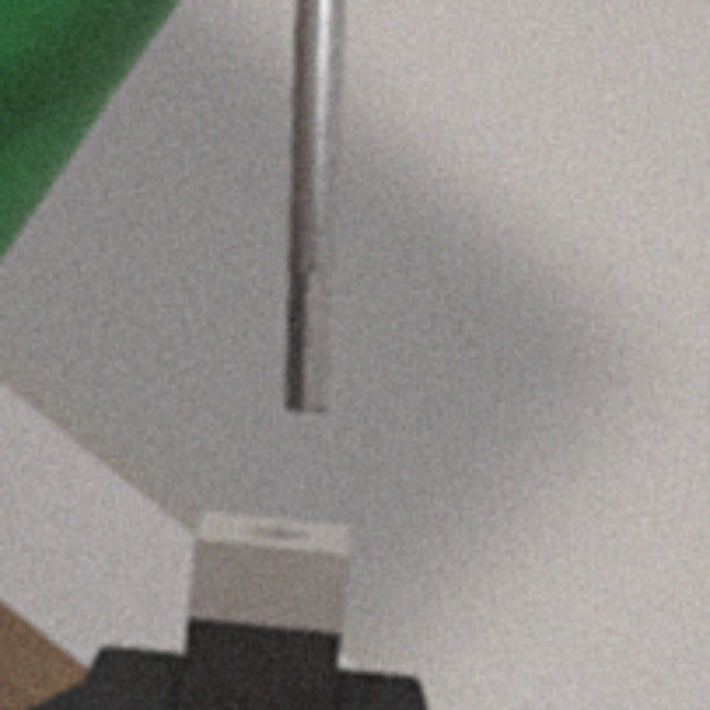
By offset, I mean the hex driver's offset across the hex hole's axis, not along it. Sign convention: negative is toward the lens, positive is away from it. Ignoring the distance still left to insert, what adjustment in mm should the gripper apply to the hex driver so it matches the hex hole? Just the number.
-7.3

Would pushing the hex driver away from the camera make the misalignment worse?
Yes

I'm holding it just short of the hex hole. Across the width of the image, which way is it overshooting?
To the right.

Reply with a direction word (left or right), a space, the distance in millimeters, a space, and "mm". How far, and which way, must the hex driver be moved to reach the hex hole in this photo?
left 1.4 mm

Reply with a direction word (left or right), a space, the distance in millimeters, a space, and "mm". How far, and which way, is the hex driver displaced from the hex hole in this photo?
right 1.4 mm

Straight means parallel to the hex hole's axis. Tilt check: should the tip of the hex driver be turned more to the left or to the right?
left
